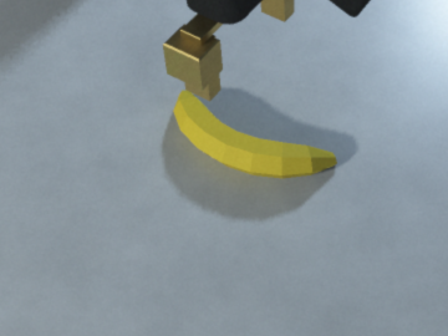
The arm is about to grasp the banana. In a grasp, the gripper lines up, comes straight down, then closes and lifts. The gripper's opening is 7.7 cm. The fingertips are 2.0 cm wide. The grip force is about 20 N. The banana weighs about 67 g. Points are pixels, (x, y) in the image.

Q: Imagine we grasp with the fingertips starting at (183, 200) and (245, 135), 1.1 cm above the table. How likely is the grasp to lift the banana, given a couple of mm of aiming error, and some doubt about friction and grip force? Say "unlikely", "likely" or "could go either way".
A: could go either way
